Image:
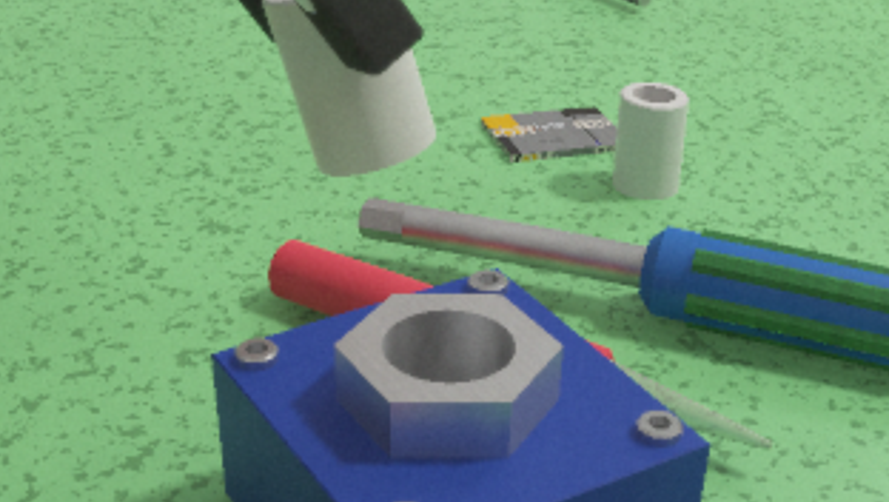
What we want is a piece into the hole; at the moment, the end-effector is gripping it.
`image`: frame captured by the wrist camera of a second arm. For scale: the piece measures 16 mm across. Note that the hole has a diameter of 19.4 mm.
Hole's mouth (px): x=448, y=345
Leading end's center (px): x=376, y=149
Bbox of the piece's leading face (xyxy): [317, 124, 435, 176]
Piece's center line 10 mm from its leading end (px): x=354, y=79
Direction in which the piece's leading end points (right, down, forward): [0.25, 0.76, 0.60]
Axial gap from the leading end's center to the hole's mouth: 33.0 mm
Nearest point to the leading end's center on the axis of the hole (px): x=453, y=136
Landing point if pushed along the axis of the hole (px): x=379, y=360
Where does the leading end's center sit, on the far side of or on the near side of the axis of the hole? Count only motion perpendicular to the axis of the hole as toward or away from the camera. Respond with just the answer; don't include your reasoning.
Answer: Near side
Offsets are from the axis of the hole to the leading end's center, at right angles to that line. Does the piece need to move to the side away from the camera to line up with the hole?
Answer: Yes
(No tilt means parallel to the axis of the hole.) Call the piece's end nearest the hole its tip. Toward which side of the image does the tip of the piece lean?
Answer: Right
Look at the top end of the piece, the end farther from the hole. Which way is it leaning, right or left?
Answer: Left
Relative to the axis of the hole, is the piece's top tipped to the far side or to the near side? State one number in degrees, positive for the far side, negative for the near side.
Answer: +5
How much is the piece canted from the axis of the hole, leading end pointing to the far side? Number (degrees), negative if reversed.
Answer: -5
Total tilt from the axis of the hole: 17°
